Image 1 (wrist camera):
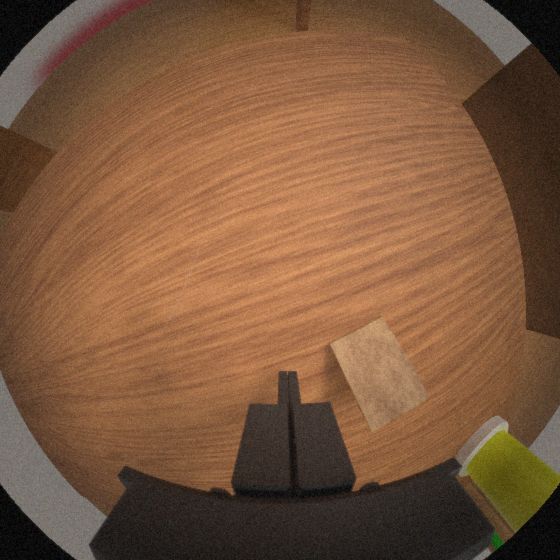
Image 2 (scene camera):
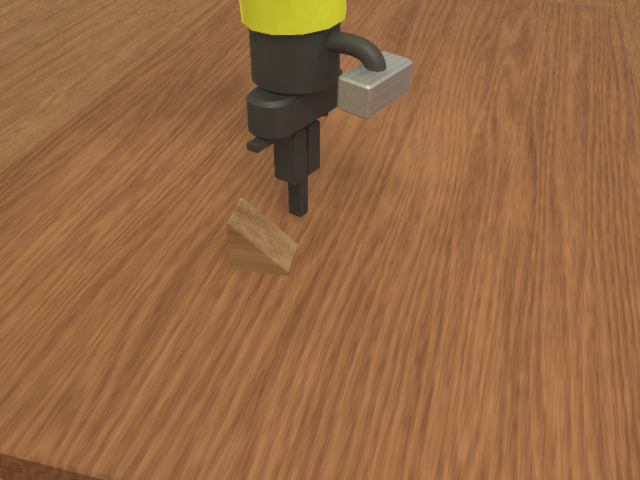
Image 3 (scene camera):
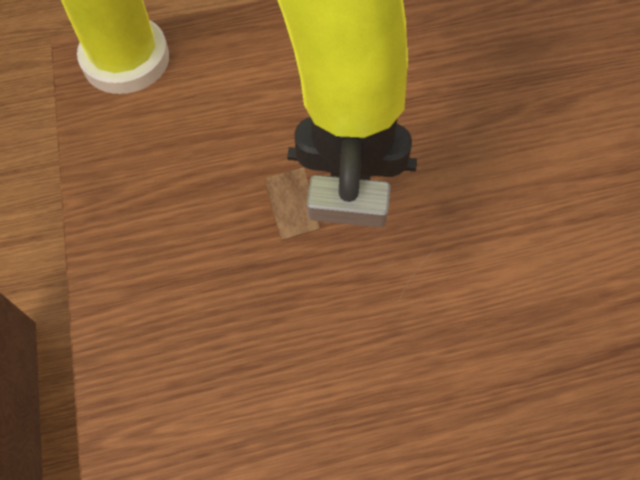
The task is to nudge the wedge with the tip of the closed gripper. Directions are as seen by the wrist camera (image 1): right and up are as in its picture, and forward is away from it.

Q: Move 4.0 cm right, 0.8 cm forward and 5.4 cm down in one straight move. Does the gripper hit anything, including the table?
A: No
